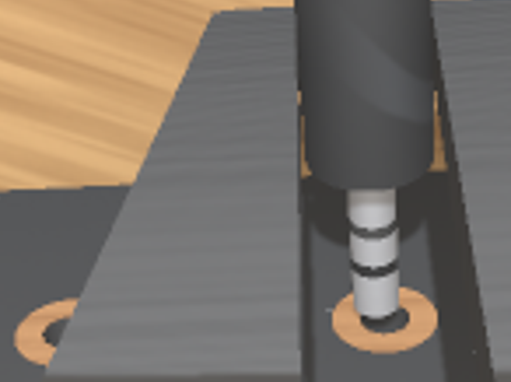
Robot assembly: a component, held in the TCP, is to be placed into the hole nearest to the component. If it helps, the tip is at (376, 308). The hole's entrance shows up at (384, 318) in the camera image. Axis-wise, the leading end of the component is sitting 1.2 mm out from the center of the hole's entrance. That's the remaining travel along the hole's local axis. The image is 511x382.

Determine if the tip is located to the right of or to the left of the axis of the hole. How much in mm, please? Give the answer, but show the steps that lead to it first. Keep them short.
Tip at (376, 308), hole at (384, 318)
Gap along the axis ≈ 1.2 mm
Pushed straight in, it lands at (377, 320)
Its miss has a component of 7.6 px to the left
Scale that way ≈ 12.93 px/mm
Offset = 7.6 / 12.93 = 0.6 mm
Final answer: left, 0.6 mm

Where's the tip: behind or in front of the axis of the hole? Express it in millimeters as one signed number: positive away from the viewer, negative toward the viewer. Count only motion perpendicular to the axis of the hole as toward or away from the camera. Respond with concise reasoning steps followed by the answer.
Tip at (376, 308), hole at (384, 318)
Gap along the axis ≈ 1.2 mm
Pushed straight in, it lands at (377, 320)
Its miss has a component of 1.7 px toward the viewer
Scale that way ≈ 8.07 px/mm
Offset = 1.7 / 8.07 = 0.2 mm
Final answer: -0.2

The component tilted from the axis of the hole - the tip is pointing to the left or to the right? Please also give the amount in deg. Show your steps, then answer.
Tip at (376, 308)
20 mm back along its center line: (366, 84)
If it were straight, that would be at (368, 84)
The difference has a component of 2.5 px to the left
At about 14.09 px/mm, that's 2.5 / 14.09 = 0.2 mm
Its tail end leans asin(0.2 / 20) = 1° that way, so its tip points to the right
Final answer: right, 1°
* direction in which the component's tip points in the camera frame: [0.07, 0.86, 0.51]
